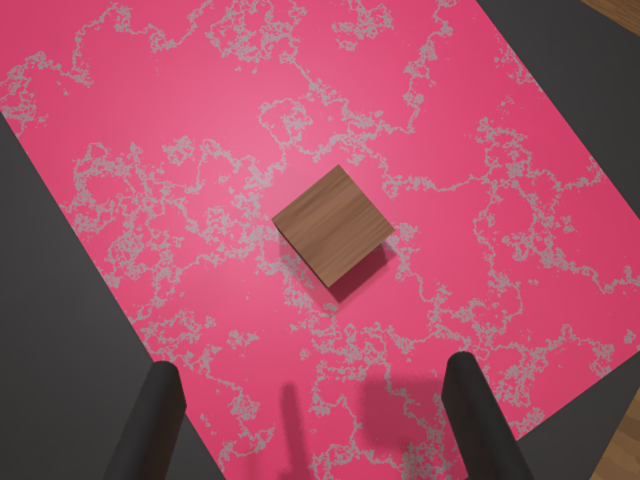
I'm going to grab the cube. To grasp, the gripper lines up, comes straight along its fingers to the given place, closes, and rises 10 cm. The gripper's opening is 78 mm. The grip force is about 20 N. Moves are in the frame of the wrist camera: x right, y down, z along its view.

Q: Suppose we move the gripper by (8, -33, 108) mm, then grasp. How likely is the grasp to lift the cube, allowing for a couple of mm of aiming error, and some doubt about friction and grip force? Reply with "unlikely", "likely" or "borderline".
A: unlikely
